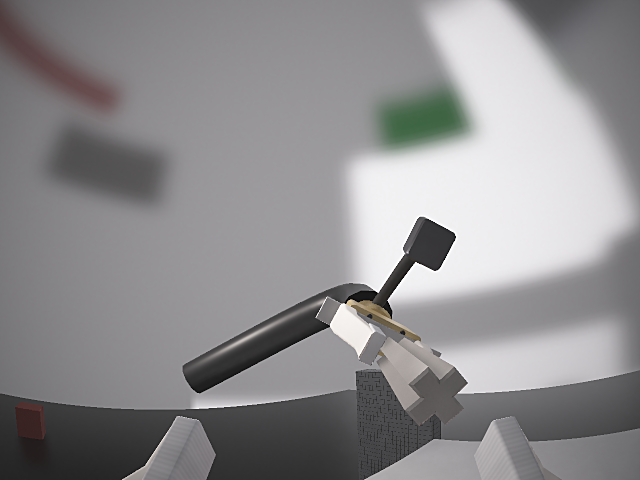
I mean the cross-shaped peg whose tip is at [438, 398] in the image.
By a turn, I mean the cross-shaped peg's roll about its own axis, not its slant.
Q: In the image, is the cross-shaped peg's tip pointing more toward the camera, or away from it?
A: toward

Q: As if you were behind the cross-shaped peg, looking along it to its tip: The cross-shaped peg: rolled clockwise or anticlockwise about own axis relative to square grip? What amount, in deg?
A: anticlockwise, 22.1°
